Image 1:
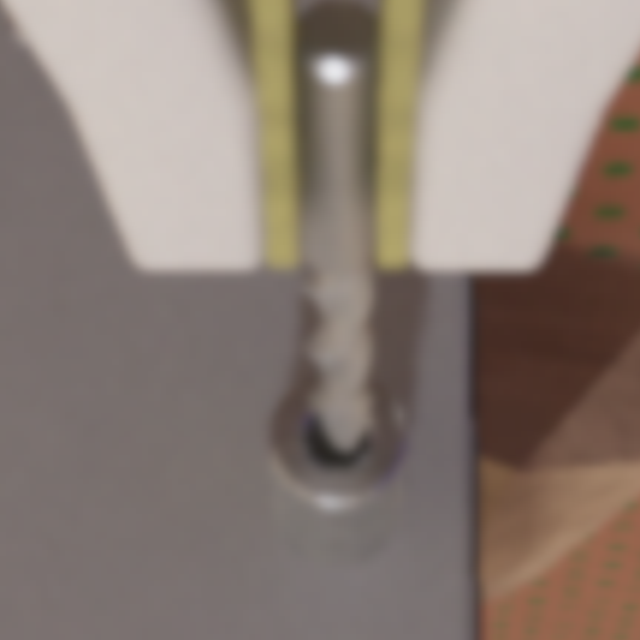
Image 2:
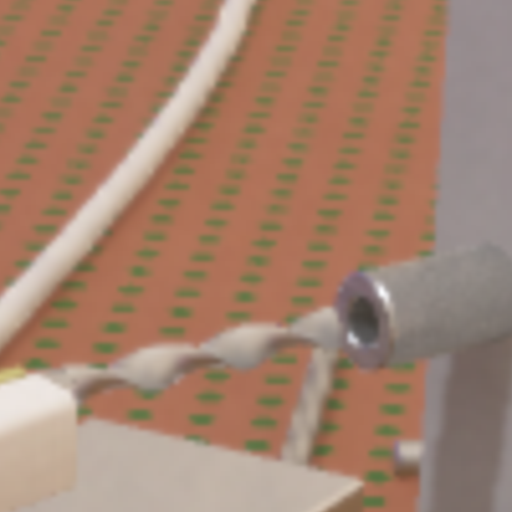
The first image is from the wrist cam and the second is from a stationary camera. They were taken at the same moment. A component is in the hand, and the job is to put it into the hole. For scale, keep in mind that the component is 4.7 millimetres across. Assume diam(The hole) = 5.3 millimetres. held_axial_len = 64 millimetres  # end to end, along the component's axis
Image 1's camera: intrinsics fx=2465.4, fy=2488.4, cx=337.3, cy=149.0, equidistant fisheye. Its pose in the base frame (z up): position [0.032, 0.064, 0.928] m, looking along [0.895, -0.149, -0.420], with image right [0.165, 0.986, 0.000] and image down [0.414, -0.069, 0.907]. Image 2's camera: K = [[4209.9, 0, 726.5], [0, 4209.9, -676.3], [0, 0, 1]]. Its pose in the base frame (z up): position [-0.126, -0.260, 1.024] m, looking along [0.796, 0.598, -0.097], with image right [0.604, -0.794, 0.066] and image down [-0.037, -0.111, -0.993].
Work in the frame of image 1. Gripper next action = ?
It's lined up and straight, so slide it straight in.
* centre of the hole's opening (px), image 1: (337,436)
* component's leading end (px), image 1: (337,422)
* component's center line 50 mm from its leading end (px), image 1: (337,142)
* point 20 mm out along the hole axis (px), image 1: (337,346)
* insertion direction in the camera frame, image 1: [0.00, 0.42, 0.91]
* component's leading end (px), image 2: (334,328)
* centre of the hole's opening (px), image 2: (361,322)
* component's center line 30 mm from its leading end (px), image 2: (105,380)
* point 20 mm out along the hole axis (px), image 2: (213,356)
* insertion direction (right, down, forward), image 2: [0.73, -0.02, 0.69]
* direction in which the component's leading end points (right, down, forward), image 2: [0.73, -0.02, 0.69]
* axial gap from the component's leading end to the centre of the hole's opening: 3.8 mm
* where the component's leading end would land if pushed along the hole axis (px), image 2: (361,321)
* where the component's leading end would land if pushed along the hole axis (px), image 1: (337,437)
